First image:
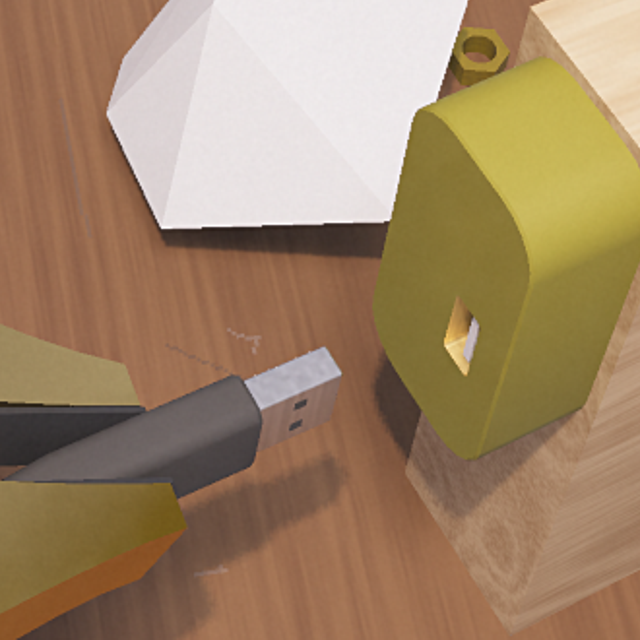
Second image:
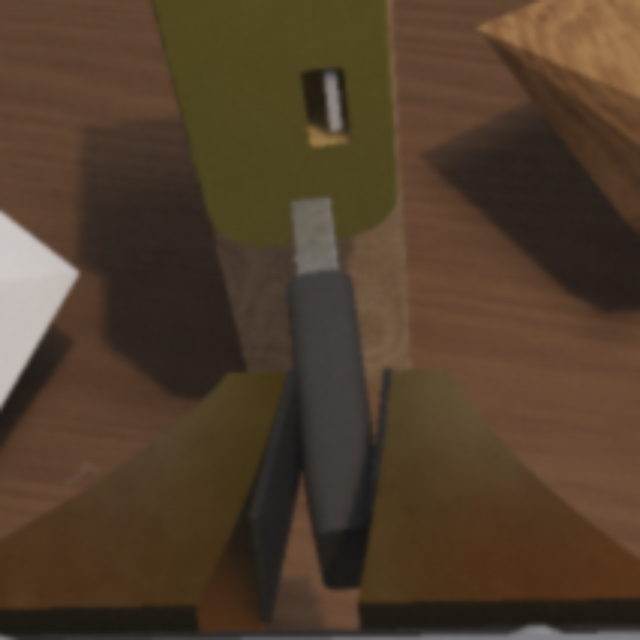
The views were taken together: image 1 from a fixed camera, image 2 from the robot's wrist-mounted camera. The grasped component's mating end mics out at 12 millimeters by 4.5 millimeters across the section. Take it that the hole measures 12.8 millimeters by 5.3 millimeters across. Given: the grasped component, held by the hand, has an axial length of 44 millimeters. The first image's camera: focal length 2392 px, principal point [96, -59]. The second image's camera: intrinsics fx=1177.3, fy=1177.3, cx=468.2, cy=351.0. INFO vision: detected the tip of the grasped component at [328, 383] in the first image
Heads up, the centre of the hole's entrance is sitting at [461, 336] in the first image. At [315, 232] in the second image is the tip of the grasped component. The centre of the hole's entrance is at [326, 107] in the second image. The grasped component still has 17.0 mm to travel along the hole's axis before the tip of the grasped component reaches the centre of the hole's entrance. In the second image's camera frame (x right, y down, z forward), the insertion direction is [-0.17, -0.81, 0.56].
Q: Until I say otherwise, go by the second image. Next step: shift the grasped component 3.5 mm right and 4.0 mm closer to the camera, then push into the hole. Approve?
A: Yes. It's already straight, so go ahead.
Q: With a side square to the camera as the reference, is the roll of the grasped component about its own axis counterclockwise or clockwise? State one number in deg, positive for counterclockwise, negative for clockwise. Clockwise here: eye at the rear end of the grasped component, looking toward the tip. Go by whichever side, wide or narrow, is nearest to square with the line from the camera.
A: +1
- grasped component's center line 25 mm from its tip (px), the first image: [152, 460]
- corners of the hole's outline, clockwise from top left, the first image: [457, 293], [480, 327], [465, 377], [443, 344]
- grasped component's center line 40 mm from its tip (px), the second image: [347, 525]
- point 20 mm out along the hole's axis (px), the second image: [343, 226]
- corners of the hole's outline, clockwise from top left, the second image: [300, 71], [343, 66], [351, 141], [310, 146]
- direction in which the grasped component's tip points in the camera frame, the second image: [-0.16, -0.79, 0.59]
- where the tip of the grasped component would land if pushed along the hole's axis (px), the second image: [302, 133]
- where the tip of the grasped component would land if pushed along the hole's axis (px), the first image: [442, 330]
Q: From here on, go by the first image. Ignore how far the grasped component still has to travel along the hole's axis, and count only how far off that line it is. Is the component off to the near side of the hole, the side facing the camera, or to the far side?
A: far
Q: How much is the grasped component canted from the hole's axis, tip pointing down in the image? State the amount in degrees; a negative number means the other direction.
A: +1
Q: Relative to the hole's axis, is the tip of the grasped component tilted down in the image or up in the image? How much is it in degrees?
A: down, 1°
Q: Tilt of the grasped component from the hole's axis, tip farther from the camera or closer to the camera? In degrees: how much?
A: farther, 1°
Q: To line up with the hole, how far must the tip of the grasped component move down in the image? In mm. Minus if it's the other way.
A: +1.6
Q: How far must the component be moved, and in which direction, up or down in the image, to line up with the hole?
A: 1.6 mm down
